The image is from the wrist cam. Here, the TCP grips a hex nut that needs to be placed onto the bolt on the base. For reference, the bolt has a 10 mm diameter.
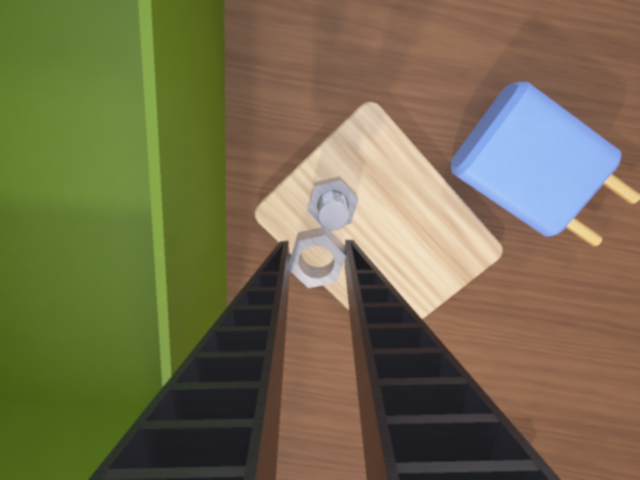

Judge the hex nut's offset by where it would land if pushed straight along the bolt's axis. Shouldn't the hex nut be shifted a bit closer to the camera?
Yes
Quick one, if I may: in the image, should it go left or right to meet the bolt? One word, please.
right
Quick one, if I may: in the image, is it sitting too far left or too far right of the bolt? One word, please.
left
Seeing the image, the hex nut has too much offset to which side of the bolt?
The left
